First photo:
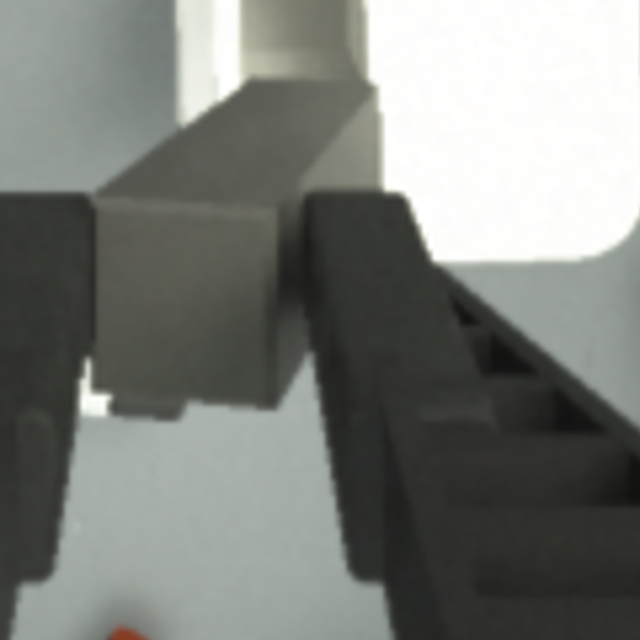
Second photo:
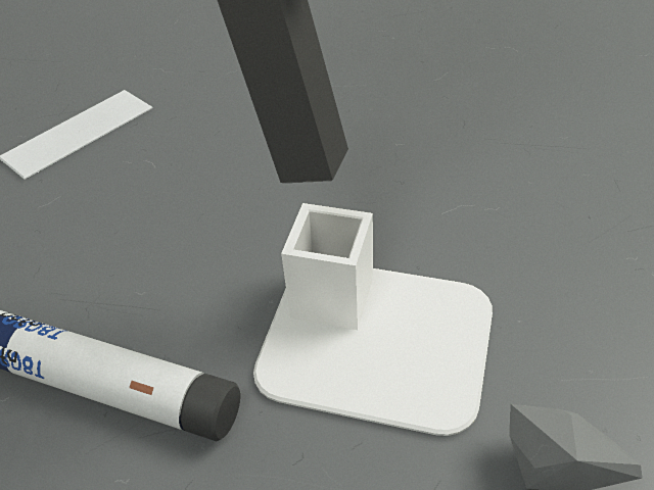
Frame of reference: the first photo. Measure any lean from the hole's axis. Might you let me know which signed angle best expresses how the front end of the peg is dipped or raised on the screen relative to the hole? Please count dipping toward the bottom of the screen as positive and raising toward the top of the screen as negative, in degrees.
+5.1°

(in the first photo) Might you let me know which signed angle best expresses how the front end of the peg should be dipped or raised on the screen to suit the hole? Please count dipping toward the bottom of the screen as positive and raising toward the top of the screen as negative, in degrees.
-5.1°

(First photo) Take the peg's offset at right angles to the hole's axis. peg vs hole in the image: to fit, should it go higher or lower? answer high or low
high

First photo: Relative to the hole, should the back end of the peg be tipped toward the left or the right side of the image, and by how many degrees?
Toward the right side, 13.8 degrees

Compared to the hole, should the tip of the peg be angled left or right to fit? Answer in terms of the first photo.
Left.

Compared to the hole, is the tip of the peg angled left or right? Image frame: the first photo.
Right.
